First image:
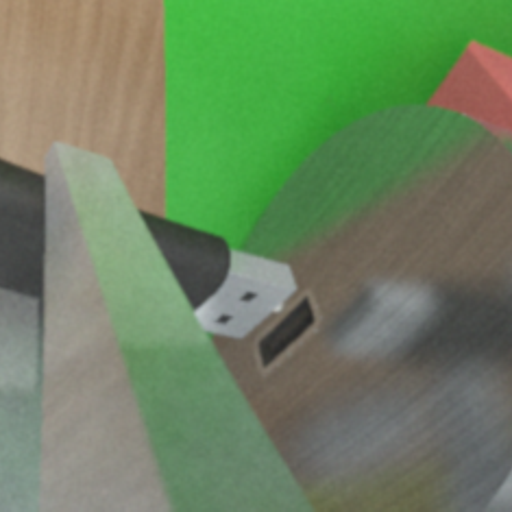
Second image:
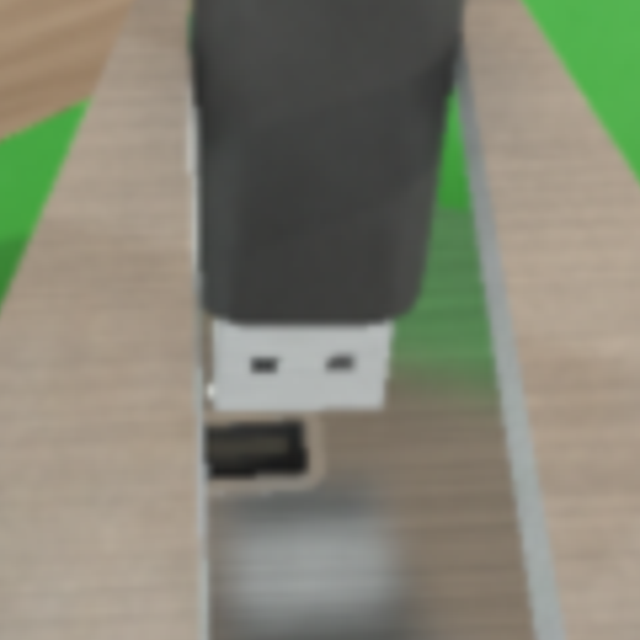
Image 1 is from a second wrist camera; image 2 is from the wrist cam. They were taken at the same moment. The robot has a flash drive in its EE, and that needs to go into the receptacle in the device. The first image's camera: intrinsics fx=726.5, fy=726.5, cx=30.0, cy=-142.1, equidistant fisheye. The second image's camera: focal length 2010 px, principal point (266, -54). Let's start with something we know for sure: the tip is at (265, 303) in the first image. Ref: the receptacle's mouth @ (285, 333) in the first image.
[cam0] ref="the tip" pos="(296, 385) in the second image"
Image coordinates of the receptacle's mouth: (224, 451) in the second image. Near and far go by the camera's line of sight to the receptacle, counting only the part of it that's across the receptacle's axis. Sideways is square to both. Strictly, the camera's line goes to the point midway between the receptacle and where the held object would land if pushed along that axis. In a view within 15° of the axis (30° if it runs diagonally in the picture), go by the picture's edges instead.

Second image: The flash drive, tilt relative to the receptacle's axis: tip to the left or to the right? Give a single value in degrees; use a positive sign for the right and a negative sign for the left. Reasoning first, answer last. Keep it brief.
Tip at (296, 385)
30 mm back along its center line: (320, 101)
If it were straight, that would be at (285, 94)
The difference has a component of 34.7 px to the right
At about 16.04 px/mm, that's 34.7 / 16.04 = 2.2 mm
Its back end leans asin(2.2 / 30) = 4° that way, so its tip points to the left
Answer: -4

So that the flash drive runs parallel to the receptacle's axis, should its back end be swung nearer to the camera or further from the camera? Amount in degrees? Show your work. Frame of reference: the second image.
Tip at (296, 385)
30 mm back along its center line: (320, 101)
If it were straight, that would be at (285, 94)
The difference has a component of 7.7 px nearer to the camera
At about 11.54 px/mm, that's 7.7 / 11.54 = 0.7 mm
Its back end leans asin(0.7 / 30) = 1° that way, so its tip points further from the camera
Answer: further, 1°
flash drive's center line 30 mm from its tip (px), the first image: (71, 248)
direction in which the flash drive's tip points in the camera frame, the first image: [0.88, 0.45, 0.13]
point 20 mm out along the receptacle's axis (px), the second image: (210, 280)
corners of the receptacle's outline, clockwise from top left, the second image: (140, 428), (305, 418), (309, 475), (140, 485)
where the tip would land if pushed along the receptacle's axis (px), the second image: (298, 448)
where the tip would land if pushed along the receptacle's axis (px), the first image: (309, 311)
